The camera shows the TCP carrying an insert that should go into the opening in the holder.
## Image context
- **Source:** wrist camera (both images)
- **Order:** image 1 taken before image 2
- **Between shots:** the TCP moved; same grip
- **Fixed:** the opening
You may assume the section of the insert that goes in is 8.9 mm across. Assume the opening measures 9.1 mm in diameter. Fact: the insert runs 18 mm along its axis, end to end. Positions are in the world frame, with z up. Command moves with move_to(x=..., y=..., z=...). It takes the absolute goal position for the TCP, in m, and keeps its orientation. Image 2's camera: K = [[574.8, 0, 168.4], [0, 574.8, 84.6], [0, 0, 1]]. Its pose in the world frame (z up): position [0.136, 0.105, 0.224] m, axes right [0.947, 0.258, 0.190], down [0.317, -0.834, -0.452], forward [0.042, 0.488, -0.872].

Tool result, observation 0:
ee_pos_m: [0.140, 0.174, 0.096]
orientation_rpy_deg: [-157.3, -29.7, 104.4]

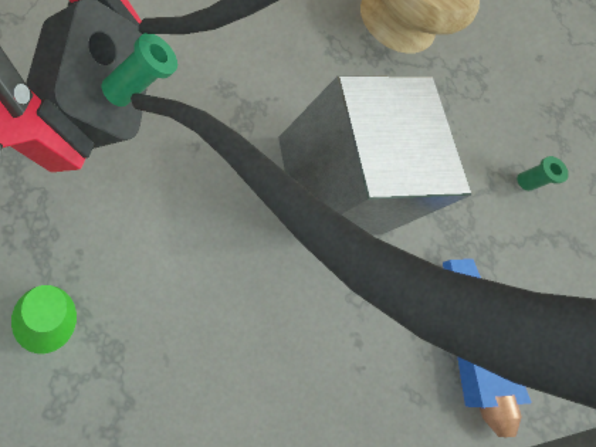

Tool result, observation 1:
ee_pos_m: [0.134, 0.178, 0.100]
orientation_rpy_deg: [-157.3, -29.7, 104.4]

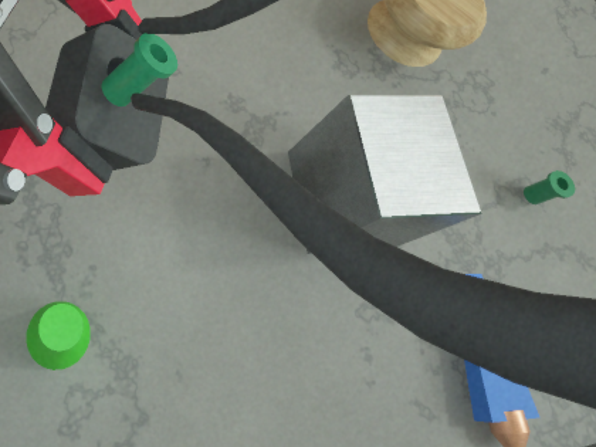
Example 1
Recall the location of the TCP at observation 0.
[0.140, 0.174, 0.096]

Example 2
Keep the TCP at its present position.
move_to(x=0.134, y=0.178, z=0.100)

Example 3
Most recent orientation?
[-157.3, -29.7, 104.4]

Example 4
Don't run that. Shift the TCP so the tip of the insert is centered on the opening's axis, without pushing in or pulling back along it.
move_to(x=0.135, y=0.185, z=0.099)
